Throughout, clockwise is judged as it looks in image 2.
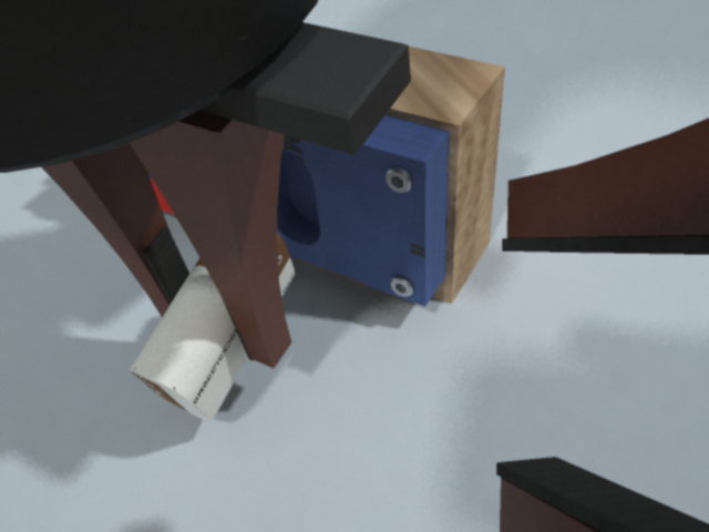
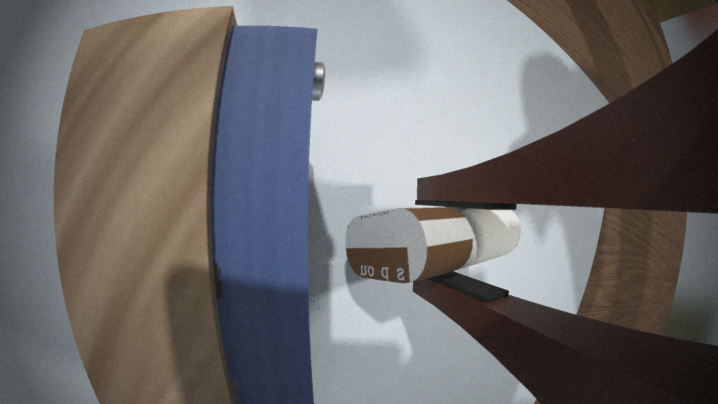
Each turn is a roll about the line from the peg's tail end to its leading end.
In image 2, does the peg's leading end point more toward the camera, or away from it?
Toward

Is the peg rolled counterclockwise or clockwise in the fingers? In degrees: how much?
9.9° counterclockwise

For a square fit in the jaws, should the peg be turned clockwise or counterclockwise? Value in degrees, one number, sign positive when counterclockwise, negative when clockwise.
-9.9
